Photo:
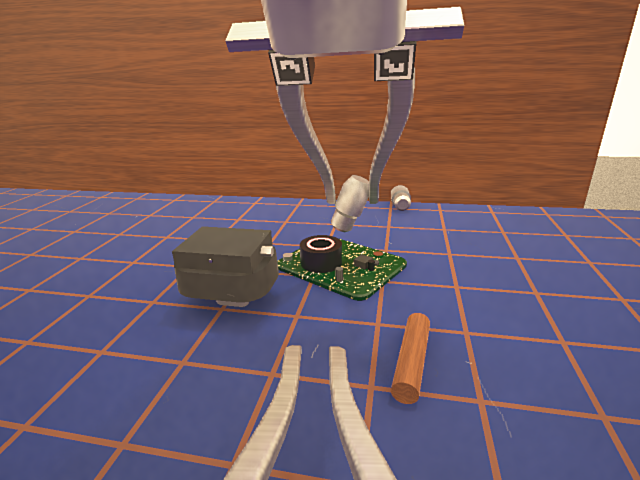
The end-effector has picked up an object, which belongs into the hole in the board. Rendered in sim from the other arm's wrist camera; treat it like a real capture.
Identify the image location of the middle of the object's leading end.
(340, 228)
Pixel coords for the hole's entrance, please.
(320, 243)
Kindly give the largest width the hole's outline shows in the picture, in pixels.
22
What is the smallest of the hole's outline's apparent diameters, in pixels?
10
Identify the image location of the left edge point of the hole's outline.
(309, 243)
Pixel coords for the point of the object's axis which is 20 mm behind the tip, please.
(351, 201)
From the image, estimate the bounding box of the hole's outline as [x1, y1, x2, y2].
[309, 238, 331, 248]
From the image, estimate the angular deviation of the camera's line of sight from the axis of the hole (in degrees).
64.7
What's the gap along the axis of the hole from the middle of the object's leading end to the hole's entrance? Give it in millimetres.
11.1 mm
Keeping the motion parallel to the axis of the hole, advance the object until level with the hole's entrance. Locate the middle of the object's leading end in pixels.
(340, 243)
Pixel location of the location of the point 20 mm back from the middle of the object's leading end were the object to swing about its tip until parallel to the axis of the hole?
(339, 200)
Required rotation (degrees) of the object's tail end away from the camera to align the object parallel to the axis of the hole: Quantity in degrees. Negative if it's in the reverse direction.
1.0
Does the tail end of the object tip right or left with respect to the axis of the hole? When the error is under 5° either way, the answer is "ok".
right
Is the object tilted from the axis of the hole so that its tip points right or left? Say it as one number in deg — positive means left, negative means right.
21.7
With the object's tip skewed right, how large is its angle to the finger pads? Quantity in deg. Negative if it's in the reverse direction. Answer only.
-22.5
